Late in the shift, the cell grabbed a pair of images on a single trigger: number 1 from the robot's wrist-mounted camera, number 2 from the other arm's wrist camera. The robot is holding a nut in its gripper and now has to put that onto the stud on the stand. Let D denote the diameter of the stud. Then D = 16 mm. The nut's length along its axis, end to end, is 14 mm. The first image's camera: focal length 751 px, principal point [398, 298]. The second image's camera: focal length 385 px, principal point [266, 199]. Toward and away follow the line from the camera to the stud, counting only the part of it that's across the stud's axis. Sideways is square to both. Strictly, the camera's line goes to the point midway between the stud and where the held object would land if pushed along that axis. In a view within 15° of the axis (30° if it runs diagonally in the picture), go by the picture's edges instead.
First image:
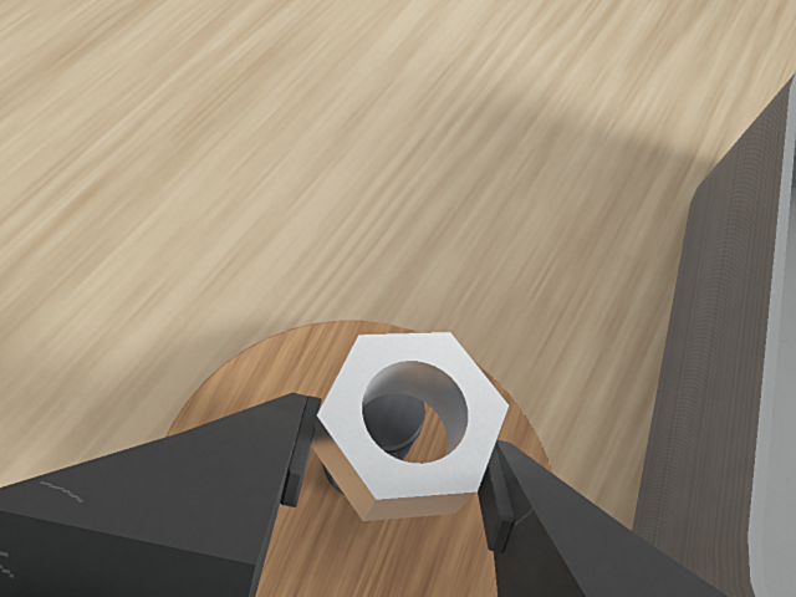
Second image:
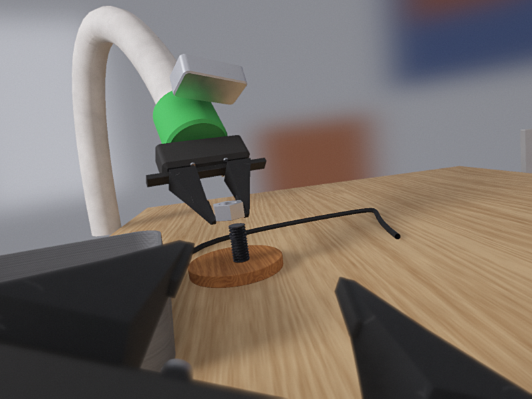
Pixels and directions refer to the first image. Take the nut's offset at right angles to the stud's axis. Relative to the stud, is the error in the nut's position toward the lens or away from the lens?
Toward the lens
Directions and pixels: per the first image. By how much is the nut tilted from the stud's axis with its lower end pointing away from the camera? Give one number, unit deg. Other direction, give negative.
0.0
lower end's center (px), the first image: [399, 439]
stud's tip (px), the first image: [383, 407]
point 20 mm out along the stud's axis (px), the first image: [404, 361]
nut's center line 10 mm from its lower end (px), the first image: [411, 418]
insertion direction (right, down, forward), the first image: [-0.18, 0.48, 0.86]
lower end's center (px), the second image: [229, 217]
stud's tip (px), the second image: [236, 224]
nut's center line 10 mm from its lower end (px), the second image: [228, 207]
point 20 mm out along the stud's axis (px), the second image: [233, 203]
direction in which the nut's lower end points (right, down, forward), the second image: [0.12, 0.98, 0.15]
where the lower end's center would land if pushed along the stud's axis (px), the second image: [230, 224]
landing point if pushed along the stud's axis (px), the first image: [392, 451]
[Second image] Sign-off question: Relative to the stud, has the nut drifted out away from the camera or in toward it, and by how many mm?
Out away from the camera, 6.1 mm
